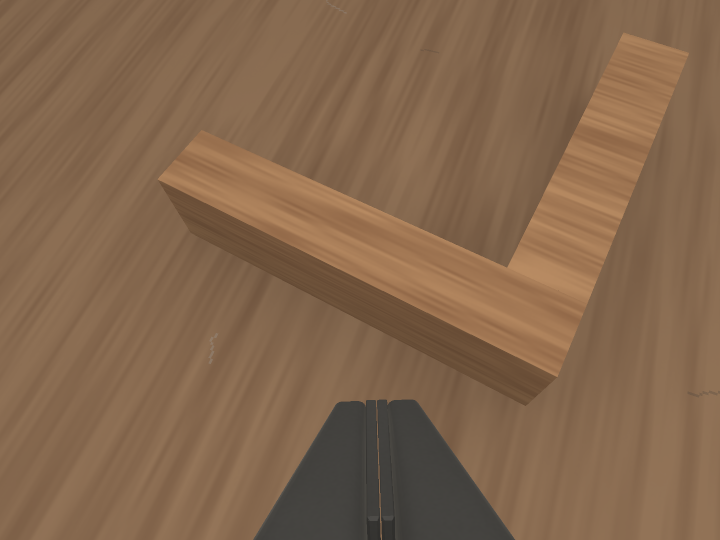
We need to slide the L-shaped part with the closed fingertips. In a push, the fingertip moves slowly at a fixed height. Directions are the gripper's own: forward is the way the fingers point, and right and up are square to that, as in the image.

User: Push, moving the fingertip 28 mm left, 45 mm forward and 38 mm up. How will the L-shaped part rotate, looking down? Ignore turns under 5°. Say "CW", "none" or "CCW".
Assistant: CW

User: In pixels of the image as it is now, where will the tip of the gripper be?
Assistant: [268, 205]

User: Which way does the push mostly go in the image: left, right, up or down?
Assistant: up
